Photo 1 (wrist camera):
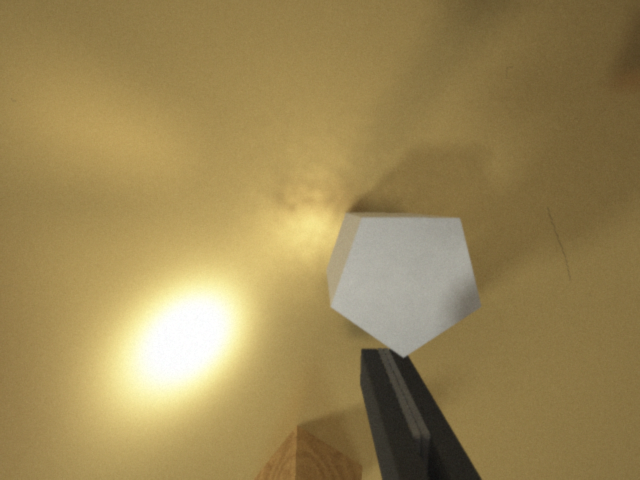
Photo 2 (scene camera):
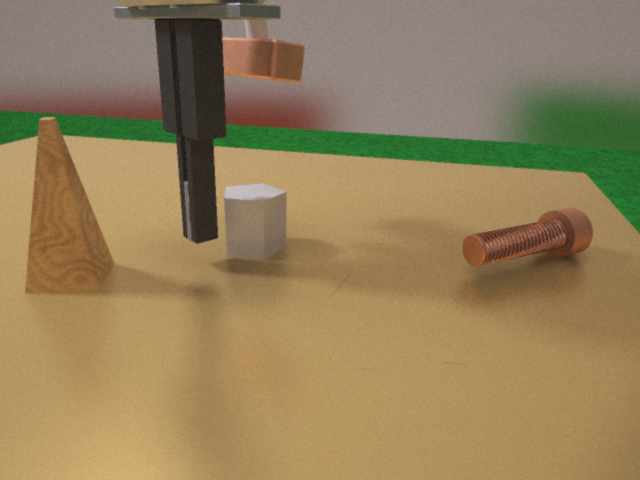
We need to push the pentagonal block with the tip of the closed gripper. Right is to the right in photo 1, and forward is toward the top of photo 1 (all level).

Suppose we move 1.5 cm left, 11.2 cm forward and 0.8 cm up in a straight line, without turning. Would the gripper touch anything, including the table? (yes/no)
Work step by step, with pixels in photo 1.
Path of the gripper's tip: (381, 366) to (350, 22)
Height above the table: 1.7 cm to 2.4 cm
After 1.0 cm, a finger hits the pentagonal block at (384, 322).
Answer: yes
